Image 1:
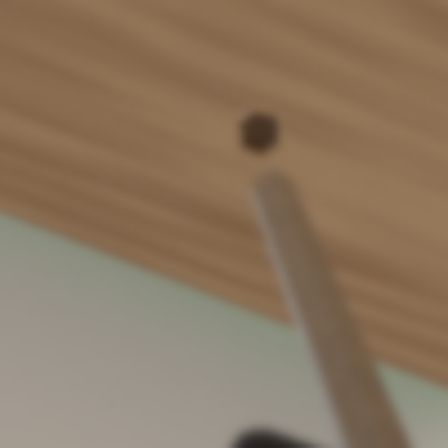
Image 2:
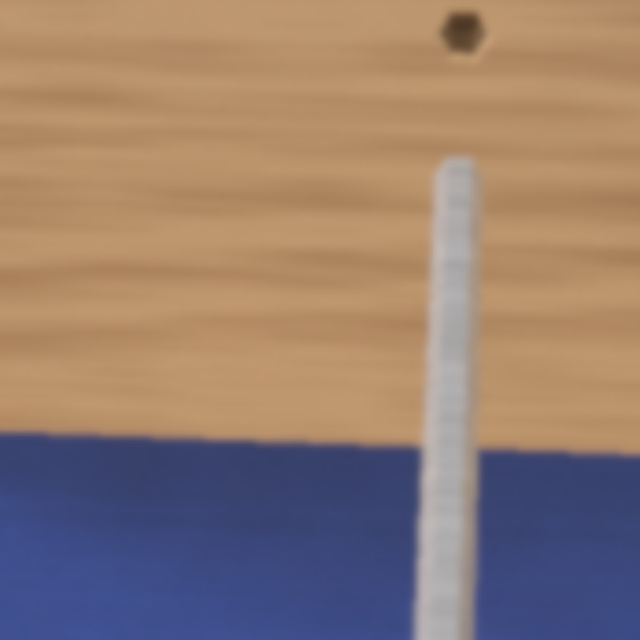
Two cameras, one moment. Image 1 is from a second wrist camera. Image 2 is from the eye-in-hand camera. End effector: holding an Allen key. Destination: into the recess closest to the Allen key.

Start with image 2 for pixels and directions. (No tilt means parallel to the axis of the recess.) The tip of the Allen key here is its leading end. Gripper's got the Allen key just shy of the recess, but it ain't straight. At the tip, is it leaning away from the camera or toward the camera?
Toward
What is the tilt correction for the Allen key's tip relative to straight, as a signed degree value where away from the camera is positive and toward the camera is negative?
+3.1°
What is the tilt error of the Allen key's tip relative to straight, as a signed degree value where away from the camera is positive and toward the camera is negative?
-3.1°
